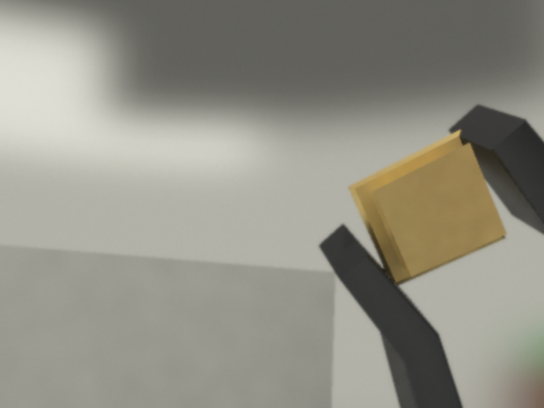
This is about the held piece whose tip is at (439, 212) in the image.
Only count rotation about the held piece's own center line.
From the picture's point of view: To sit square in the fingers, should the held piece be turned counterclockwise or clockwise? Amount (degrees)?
Counterclockwise, 16°
